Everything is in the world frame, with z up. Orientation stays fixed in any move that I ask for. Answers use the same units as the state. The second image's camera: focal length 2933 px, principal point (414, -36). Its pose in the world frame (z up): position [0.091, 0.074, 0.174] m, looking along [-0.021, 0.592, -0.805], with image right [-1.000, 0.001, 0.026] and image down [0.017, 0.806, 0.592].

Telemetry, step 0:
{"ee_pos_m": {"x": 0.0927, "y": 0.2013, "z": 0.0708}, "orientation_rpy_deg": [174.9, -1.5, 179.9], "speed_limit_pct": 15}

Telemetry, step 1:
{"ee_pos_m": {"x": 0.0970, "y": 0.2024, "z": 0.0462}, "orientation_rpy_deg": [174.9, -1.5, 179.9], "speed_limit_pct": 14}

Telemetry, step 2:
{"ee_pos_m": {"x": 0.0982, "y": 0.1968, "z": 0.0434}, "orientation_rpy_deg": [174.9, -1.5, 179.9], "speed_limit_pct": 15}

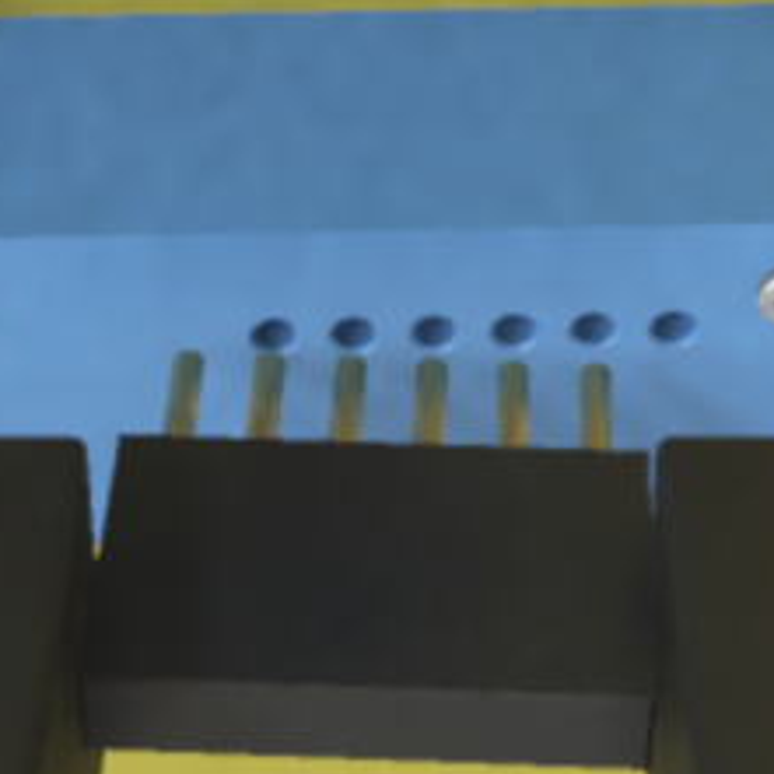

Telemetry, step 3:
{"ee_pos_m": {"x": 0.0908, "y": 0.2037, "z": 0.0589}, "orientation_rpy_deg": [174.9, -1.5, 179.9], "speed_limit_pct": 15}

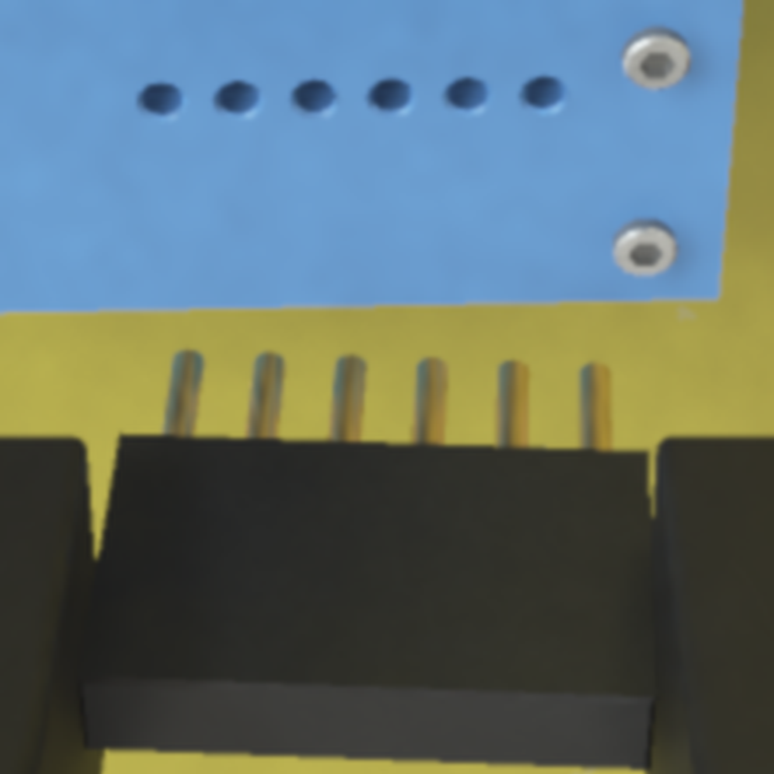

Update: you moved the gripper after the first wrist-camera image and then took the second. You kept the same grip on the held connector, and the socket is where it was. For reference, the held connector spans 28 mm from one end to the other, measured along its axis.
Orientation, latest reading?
[174.9, -1.5, 179.9]
